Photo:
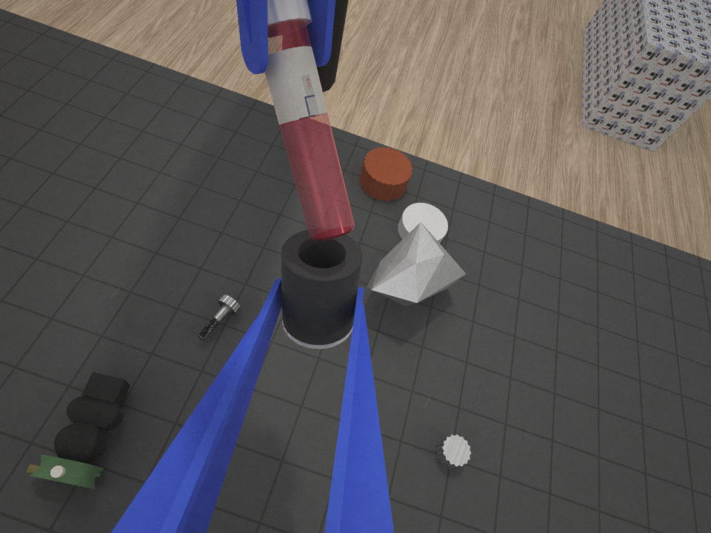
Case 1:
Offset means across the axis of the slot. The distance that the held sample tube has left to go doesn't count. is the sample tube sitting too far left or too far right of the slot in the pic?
too far right
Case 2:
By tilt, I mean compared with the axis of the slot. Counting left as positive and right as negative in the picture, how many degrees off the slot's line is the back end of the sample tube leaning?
18°
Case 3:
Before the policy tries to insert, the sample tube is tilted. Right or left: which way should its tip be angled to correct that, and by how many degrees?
Left, 18 degrees
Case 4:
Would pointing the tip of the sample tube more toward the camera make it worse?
Yes
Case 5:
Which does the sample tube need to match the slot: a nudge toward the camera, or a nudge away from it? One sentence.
It needs a nudge away from the camera.
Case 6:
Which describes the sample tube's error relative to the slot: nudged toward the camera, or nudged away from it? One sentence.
It's nudged toward the camera.
